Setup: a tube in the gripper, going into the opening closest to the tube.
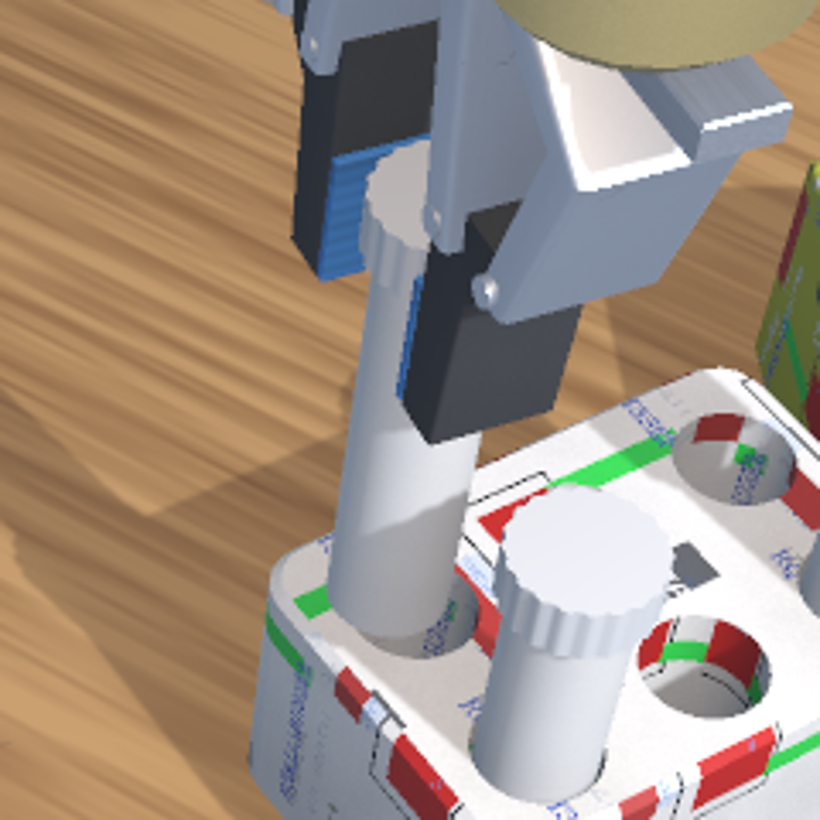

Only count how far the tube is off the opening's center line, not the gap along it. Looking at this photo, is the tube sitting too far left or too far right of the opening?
It's sitting too far left.
